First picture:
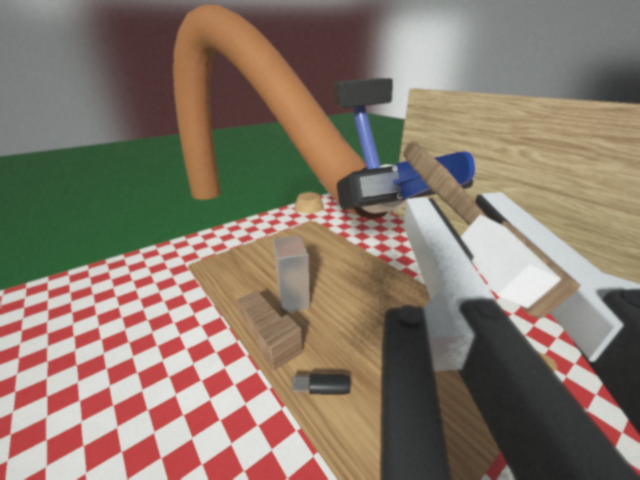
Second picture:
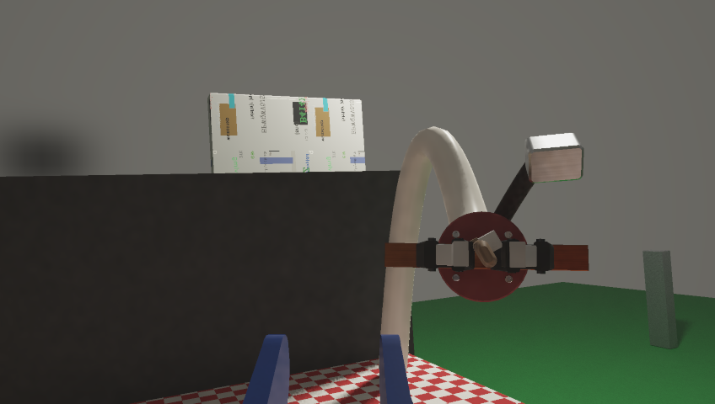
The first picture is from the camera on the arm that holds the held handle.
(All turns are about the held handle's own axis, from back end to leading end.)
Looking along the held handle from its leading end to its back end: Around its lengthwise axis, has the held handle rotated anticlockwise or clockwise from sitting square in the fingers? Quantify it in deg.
Anticlockwise, 29.8°
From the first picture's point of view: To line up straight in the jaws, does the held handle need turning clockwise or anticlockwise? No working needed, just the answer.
Anticlockwise
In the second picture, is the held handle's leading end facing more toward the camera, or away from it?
Toward
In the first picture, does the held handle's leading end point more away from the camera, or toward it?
Away
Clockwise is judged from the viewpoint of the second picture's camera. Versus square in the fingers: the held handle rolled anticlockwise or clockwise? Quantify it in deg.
Anticlockwise, 29.8°
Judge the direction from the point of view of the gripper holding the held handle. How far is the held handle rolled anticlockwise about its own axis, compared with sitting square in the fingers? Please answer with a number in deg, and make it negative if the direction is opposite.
-29.8
